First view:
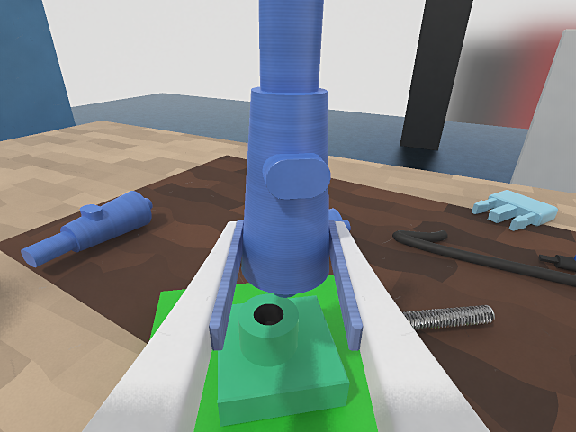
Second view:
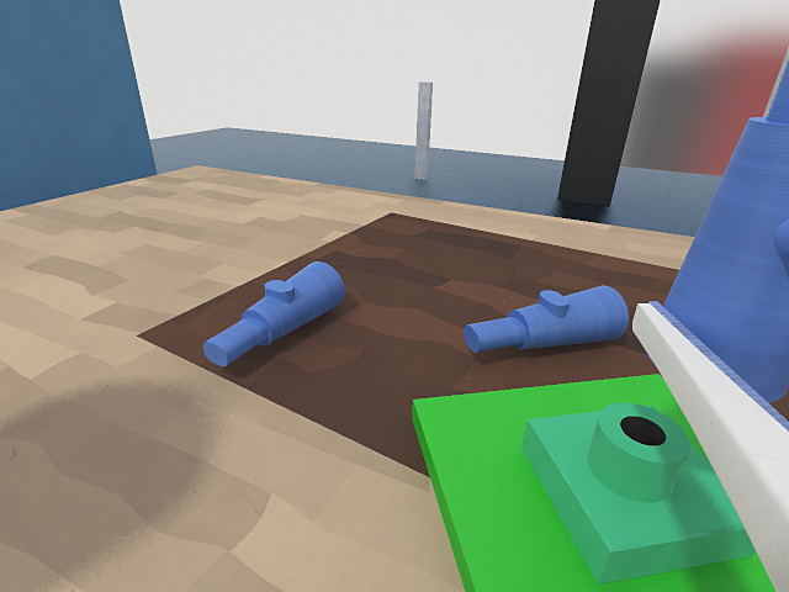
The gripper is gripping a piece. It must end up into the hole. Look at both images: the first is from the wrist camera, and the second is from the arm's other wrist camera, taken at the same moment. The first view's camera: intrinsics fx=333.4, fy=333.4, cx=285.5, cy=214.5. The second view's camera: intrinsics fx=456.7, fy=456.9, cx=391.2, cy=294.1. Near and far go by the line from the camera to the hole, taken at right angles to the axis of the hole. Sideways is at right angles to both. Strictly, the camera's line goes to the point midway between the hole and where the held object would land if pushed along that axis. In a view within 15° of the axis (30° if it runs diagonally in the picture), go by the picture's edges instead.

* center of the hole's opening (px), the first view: (268, 314)
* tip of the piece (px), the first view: (285, 288)
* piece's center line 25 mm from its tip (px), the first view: (286, 208)
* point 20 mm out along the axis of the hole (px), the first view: (268, 261)
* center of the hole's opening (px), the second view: (642, 430)
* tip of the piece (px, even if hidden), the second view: (698, 394)
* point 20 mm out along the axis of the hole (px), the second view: (668, 359)
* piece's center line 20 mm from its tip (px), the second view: (734, 310)
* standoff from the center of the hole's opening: 14.9 mm
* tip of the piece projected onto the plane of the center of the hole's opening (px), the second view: (676, 447)
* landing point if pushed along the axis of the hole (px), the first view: (284, 326)
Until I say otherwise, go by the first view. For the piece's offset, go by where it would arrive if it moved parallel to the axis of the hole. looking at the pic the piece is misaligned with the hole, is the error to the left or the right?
to the right
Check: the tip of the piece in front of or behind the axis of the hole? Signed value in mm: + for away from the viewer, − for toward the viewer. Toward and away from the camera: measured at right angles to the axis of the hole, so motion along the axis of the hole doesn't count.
-5.4
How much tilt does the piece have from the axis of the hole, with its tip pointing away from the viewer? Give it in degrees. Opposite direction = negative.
0
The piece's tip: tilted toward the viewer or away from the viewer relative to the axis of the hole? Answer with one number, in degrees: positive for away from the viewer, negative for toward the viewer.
0
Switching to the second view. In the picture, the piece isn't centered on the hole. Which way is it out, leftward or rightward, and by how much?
Rightward, 7.1 mm
